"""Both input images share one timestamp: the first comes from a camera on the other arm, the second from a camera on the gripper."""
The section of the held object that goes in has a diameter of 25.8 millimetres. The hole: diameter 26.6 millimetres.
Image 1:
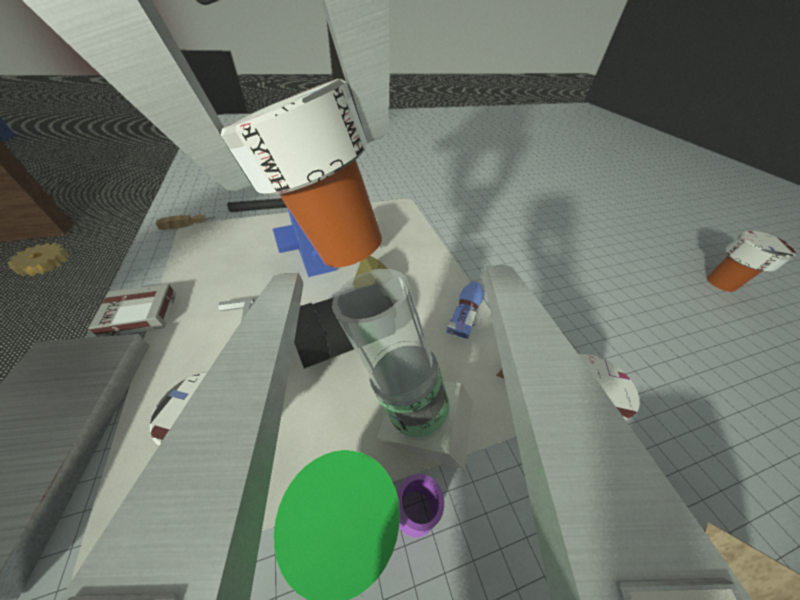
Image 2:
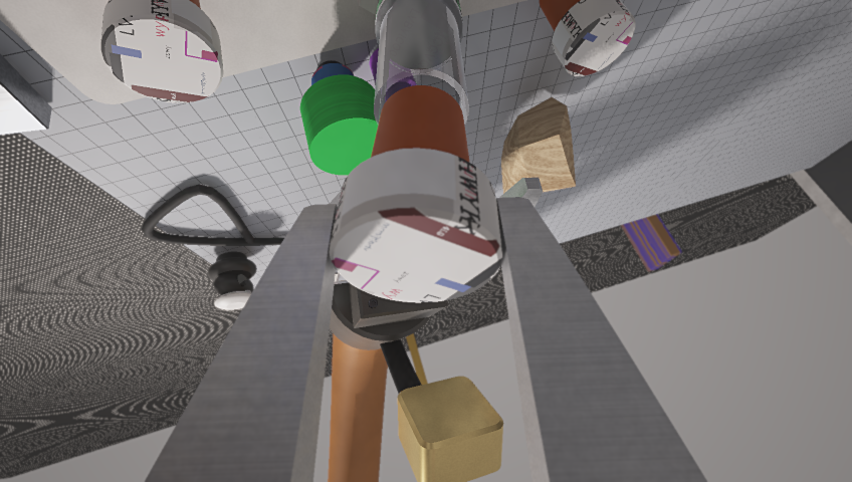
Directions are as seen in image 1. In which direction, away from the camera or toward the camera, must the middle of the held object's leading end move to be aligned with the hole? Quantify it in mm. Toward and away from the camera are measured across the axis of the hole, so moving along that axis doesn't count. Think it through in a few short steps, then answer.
Image 1: tip at (352, 247), hole at (370, 293)
Image 2: tip at (421, 122), hole at (421, 112)
Let g be the gap along the axis, d the offset away from image 1's camera, and s the offset to the right in image 1
s ≈ 0.7 mm
In image 1 it looks 18.1 mm out along the axis: 0.8 g + 0.6 d = 18.1
In image 2 it looks 2.6 mm out along the axis: 0.6 g - 0.8 d - 0.06 s = 2.6
Solving: g = 16.1 mm, d = 8.7 mm
Final answer: toward, 8.7 mm
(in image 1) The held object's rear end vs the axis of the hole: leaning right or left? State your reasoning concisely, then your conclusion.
Tip at (352, 247)
30 mm back along its center line: (312, 166)
If it were straight, that would be at (317, 164)
The difference has a component of 4.5 px left
At about 3.3 px/mm, that's 4.5 / 3.3 = 1.4 mm
Its rear end leans asin(1.4 / 30) = 3° that way, so its tip points right
Final answer: left
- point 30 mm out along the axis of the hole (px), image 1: (339, 223)
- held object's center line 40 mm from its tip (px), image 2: (416, 239)
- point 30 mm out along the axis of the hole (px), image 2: (423, 180)
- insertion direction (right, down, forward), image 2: [-0.02, -0.82, 0.57]
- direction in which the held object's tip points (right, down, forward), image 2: [0.02, -0.82, 0.57]
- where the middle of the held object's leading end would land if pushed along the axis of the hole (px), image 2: (420, 88)
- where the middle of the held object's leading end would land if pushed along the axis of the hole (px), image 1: (366, 281)
